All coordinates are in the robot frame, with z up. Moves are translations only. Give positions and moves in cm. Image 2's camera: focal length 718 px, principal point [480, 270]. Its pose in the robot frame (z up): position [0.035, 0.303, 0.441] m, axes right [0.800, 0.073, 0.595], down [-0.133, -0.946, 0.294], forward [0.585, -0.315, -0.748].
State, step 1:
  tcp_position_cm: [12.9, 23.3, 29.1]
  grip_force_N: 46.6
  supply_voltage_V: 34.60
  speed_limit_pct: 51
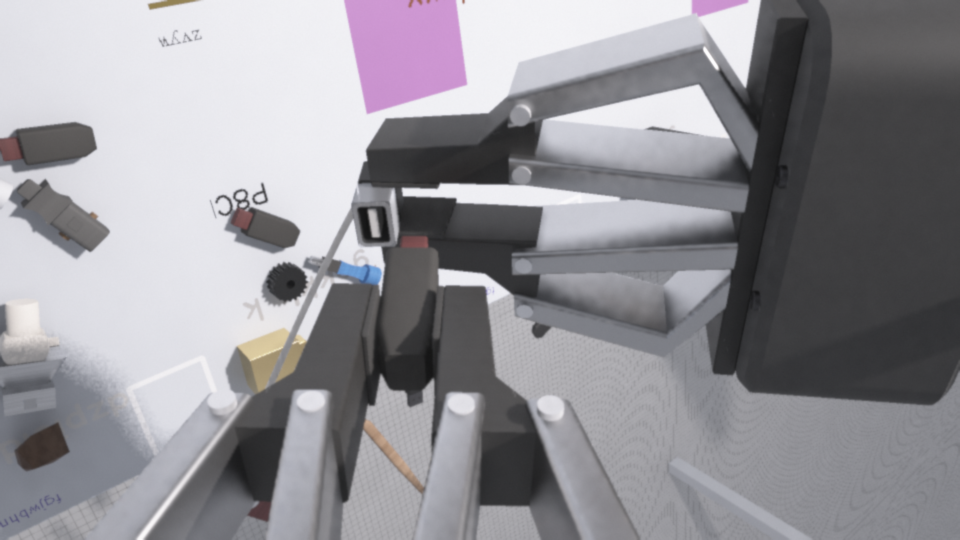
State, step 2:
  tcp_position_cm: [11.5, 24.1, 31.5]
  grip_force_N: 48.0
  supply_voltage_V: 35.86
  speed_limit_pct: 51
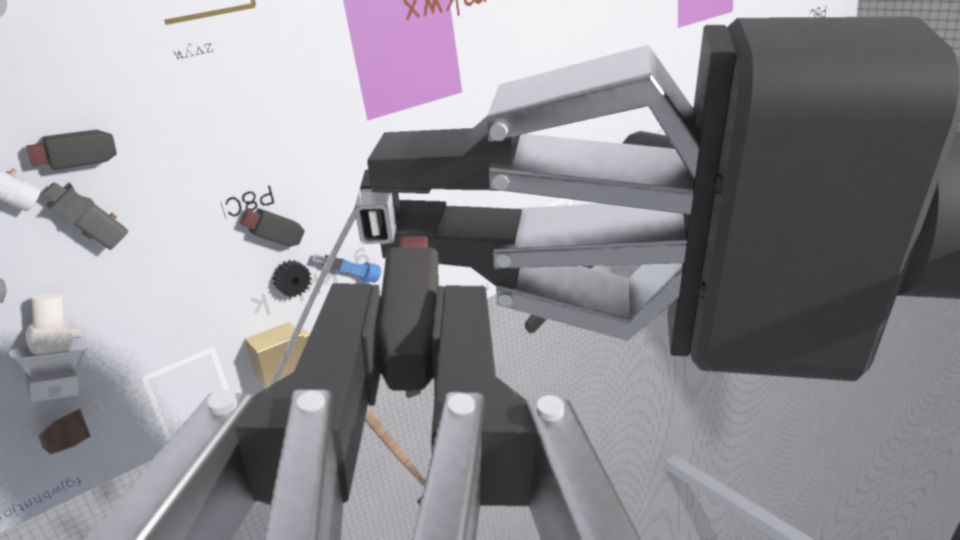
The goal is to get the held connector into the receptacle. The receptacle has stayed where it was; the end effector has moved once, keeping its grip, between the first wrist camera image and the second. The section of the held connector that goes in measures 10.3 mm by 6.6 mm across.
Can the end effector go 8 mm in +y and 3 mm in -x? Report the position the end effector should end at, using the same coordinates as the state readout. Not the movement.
[11.2, 24.9, 31.5]
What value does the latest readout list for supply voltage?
35.86 V
